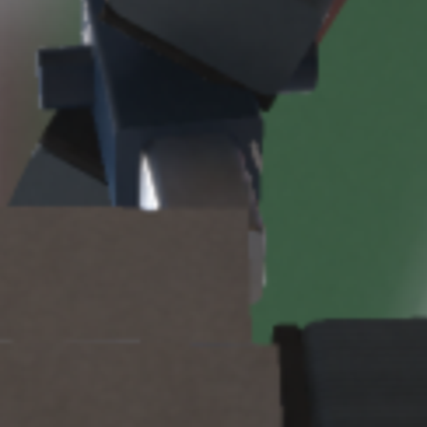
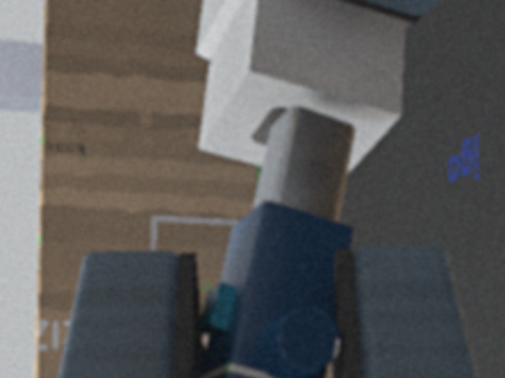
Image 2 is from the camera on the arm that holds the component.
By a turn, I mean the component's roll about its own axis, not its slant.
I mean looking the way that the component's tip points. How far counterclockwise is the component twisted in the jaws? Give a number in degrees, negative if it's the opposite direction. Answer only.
-20
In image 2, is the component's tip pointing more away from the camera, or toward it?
away
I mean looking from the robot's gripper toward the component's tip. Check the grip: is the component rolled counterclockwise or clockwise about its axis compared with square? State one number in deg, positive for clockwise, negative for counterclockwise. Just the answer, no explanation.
20
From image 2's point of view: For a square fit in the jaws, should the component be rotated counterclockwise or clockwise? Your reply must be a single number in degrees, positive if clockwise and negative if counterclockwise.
-20
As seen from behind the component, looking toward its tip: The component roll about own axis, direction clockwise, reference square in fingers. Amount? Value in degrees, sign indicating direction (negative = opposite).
20
